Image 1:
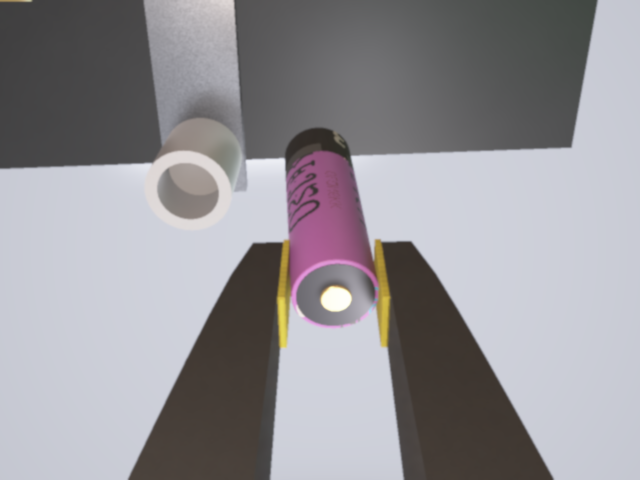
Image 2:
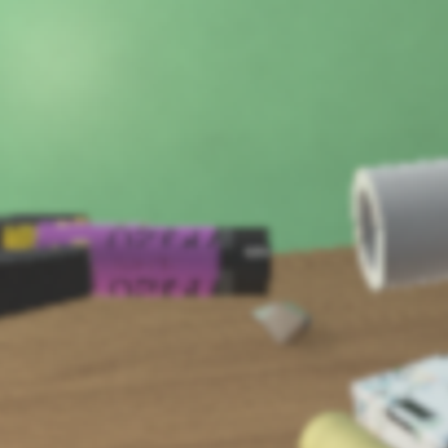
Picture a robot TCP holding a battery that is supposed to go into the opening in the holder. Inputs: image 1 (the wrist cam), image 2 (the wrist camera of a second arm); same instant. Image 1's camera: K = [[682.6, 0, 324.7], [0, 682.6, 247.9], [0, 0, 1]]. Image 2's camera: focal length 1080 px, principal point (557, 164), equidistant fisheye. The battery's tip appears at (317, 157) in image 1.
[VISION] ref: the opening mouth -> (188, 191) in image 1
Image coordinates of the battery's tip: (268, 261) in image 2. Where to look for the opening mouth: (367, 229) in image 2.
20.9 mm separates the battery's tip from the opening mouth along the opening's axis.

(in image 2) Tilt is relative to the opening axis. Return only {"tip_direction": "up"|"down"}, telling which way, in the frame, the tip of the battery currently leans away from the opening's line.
{"tip_direction": "down"}

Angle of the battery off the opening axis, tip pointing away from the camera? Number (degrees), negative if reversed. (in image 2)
-1.5

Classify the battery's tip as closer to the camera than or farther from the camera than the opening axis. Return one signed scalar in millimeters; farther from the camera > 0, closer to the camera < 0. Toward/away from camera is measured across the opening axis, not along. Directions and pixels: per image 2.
51

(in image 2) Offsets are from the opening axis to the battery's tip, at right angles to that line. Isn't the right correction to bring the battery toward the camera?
Yes

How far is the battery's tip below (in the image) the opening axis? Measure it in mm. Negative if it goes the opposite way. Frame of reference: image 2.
5

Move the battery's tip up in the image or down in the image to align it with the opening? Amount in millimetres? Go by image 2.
5 mm up
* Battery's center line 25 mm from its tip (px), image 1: (322, 197)
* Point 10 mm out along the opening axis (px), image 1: (183, 203)
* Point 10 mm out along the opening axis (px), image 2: (330, 234)
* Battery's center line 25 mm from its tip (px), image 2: (186, 261)
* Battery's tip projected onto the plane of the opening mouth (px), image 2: (335, 252)
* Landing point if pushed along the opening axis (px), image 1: (317, 135)
